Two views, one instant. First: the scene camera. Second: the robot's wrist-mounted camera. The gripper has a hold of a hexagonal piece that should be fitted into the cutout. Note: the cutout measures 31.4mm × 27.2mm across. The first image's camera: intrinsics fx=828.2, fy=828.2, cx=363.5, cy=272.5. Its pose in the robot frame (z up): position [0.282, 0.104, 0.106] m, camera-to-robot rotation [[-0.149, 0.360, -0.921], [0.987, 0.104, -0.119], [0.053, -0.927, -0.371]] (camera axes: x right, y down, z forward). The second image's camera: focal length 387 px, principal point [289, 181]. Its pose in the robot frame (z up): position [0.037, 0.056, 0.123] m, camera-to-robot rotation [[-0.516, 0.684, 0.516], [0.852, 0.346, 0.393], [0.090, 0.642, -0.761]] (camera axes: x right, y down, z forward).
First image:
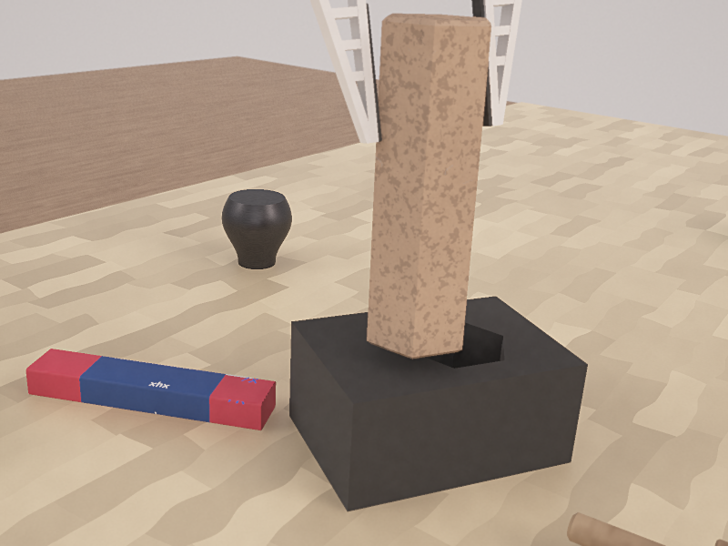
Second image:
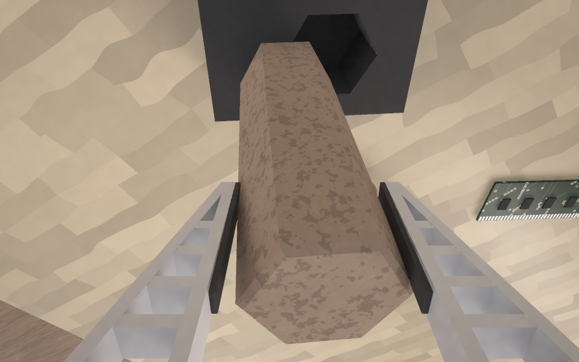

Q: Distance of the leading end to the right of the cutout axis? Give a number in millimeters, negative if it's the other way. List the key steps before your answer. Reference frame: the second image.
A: Leading end at [285, 80], cutout at [330, 57]
Gap along the axis ≈ 6.0 mm
Pushed straight in, it lands at [283, 72]
Its miss has a component of 48.9 px left
Scale that way ≈ 3.04 px/mm
Offset = 48.9 / 3.04 = 16.1 mm
Answer: -16.1
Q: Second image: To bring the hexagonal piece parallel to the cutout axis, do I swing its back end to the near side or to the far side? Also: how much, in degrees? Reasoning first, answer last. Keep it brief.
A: If it were straight, the hexagonal piece would be seen about 26° from end-on
It's seen about 24° from end-on
Its back end leans 26 - 24 = 2° to the near side, so its leading end points to the far side
Answer: Far side, 2 degrees
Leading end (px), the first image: [415, 337]
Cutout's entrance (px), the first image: [455, 342]
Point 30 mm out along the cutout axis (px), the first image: [466, 243]
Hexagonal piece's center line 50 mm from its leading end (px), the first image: [428, 155]
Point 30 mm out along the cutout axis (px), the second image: [349, 101]
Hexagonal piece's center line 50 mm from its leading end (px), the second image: [303, 174]
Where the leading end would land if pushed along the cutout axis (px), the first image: [414, 357]
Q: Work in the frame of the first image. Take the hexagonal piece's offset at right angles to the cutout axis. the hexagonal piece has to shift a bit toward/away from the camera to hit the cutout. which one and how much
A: away, 11.6 mm
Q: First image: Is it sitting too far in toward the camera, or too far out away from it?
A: Too far in toward the camera
